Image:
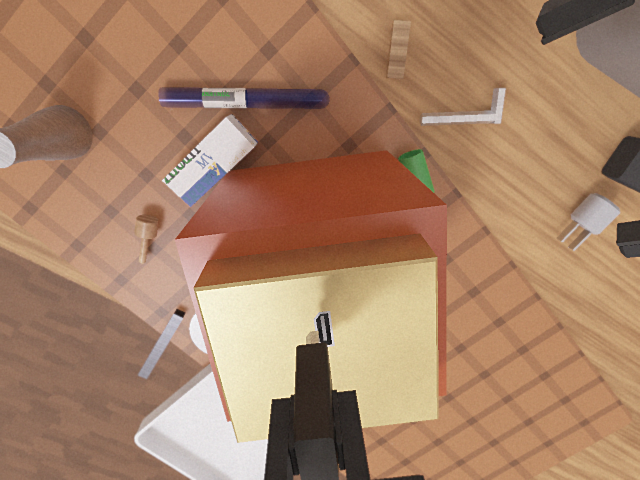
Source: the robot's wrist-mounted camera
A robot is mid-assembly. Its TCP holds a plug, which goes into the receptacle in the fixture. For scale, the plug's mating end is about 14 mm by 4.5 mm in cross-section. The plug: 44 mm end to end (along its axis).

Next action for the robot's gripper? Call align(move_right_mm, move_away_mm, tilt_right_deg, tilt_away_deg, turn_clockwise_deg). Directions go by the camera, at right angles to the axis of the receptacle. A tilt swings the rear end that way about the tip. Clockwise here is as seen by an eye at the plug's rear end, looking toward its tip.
align(4.0, 0.5, 0, -2, -1)
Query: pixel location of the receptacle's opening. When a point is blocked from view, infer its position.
[323, 329]
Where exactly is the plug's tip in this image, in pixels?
[313, 346]
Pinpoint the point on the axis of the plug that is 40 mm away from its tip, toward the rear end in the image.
[316, 448]
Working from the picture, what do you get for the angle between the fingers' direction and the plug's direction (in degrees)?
3°
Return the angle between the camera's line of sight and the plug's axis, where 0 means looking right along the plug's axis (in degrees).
40°
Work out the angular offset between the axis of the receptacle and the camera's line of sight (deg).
36°
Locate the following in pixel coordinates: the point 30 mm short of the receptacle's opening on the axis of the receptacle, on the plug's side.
[328, 387]
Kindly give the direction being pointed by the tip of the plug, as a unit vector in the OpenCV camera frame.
[-0.03, -0.42, 0.91]
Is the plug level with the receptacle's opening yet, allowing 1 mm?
no
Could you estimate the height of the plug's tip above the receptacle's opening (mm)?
10.4 mm
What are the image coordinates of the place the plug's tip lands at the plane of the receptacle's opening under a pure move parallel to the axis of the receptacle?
[313, 329]
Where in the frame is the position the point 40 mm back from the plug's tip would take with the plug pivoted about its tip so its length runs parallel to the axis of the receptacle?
[317, 444]
